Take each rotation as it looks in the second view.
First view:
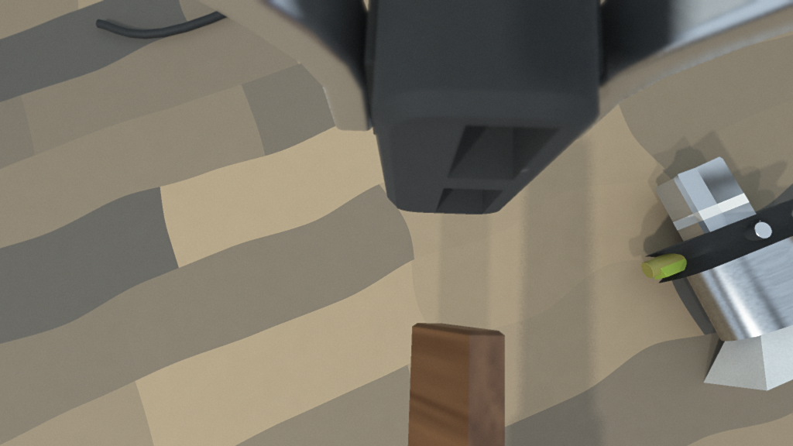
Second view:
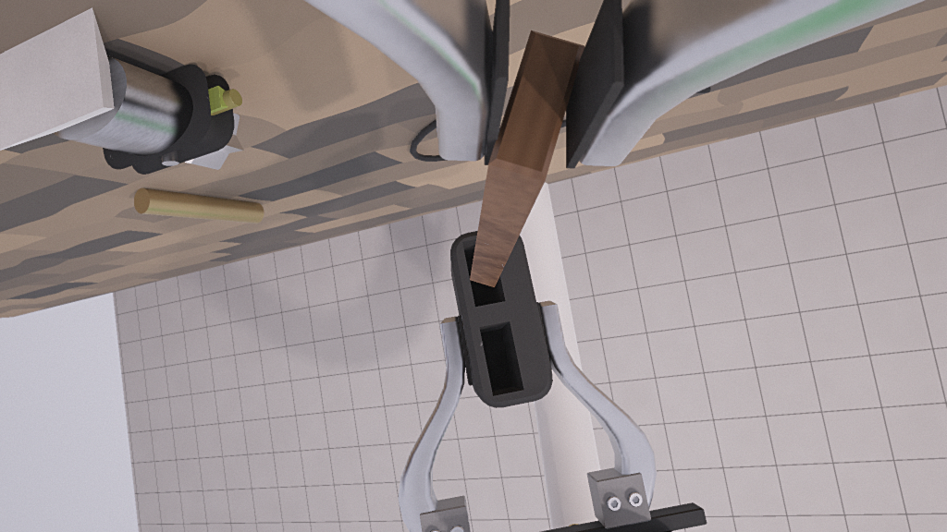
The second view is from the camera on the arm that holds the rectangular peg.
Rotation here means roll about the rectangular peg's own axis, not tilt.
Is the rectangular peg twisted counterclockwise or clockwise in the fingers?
clockwise
